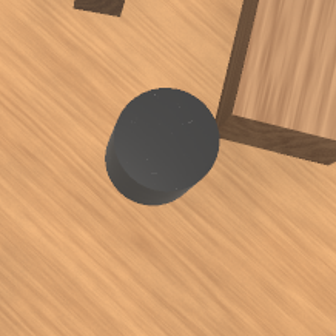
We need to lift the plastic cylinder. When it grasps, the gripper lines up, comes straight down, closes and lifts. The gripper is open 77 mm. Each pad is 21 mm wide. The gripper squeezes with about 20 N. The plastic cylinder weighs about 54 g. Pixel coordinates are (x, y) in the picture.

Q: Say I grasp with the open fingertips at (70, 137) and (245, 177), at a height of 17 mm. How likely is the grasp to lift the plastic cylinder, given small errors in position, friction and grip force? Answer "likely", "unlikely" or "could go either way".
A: likely
